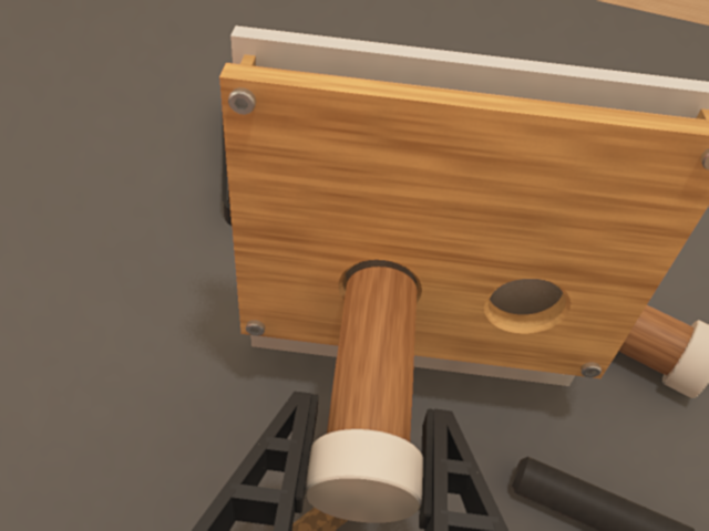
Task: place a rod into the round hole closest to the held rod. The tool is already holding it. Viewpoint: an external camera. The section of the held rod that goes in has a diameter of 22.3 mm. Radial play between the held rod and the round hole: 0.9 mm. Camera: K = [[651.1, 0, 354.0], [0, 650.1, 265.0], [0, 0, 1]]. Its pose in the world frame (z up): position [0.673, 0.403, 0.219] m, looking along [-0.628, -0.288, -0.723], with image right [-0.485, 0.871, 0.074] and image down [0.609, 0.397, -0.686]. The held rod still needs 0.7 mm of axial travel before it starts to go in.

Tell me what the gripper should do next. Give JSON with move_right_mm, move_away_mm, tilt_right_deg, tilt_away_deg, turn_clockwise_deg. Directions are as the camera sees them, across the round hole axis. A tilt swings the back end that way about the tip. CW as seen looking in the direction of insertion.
{"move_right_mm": -0.6, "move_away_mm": 0.5, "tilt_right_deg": 0, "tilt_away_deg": -3, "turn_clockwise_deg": 0}

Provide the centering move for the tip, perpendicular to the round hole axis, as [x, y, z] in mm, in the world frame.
[0.2, -0.5, -0.5]

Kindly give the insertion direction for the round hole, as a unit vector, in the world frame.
[-0.92, -0.40, 0.00]

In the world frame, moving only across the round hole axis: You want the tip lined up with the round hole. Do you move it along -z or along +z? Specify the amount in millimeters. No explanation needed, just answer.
0.5 mm -z
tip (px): (381, 290)
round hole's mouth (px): (379, 289)
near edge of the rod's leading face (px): (383, 267)
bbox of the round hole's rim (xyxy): [342, 262, 417, 313]
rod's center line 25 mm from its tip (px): (375, 356)
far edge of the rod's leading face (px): (379, 311)
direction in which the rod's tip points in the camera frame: [0.10, -0.75, 0.65]
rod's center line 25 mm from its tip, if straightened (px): (375, 353)
